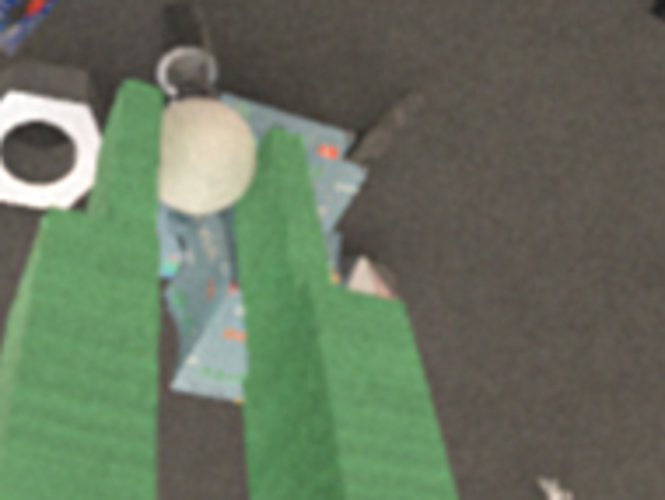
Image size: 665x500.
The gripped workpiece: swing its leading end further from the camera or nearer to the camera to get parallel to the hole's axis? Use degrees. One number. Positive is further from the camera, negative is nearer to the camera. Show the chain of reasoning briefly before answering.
Leading end at [197, 95]
30 mm back along its center line: [199, 162]
If it were straight, that would be at [210, 164]
The difference has a component of 3.1 px nearer to the camera
At about 3.54 px/mm, that's 3.1 / 3.54 = 0.9 mm
Its back end leans asin(0.9 / 30) = 2° that way, so its leading end points further from the camera
Final answer: -2
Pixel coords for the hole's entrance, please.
[187, 73]
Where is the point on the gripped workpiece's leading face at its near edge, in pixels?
[194, 76]
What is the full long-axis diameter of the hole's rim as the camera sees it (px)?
47 px
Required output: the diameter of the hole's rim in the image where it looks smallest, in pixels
41 px
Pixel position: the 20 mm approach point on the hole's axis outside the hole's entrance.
[194, 113]
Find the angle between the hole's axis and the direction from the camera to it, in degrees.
30°
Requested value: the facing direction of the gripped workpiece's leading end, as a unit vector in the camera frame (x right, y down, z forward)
[-0.05, -0.50, 0.87]
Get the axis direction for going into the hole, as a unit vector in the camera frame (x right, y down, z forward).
[-0.13, -0.51, 0.85]
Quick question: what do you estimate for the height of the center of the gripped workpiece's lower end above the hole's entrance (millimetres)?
12.0 mm
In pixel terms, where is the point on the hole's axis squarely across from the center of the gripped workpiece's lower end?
[191, 96]
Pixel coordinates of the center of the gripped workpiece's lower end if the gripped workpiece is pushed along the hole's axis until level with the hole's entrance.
[193, 72]
